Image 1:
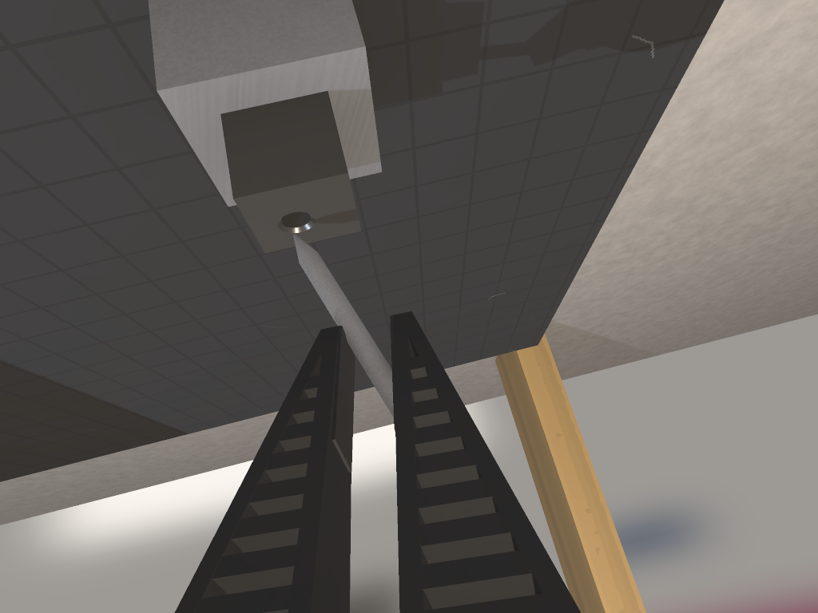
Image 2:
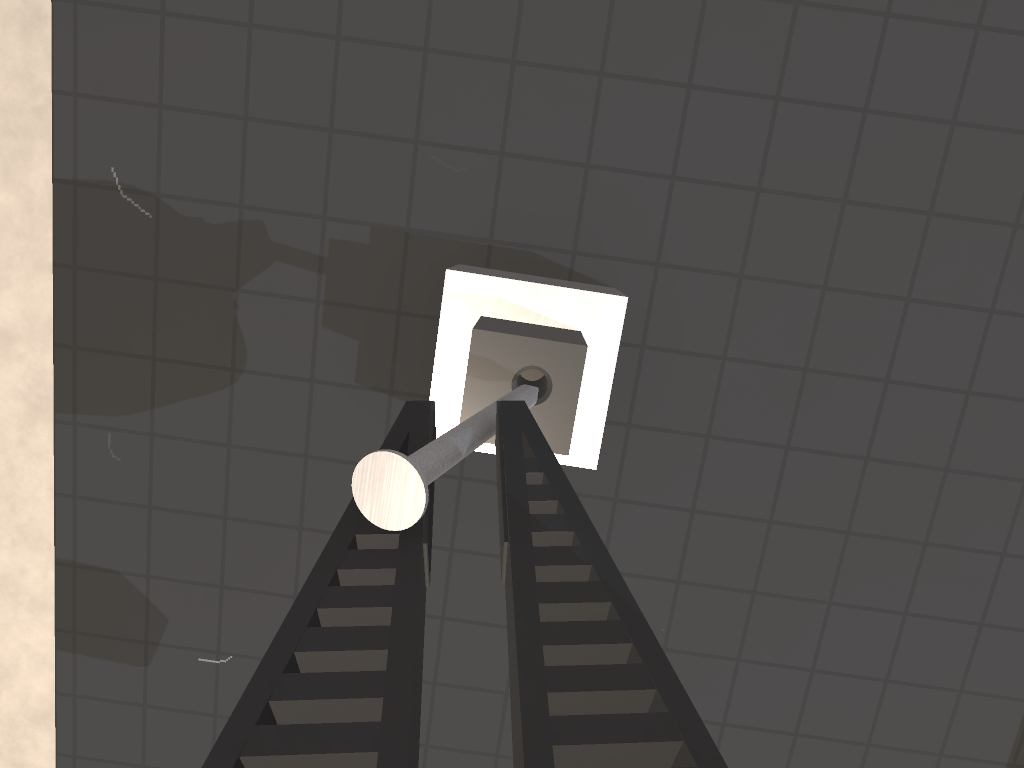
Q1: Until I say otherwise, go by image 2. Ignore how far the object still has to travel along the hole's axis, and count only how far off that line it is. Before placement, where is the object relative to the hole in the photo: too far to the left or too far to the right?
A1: It's too far to the right.
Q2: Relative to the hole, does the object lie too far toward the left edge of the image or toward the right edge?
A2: It lies too far toward the right edge.
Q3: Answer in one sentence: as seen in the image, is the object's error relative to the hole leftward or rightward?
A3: Its error is rightward.
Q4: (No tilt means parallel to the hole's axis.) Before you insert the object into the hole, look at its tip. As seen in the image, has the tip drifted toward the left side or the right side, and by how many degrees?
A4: The right side, 17.9 degrees
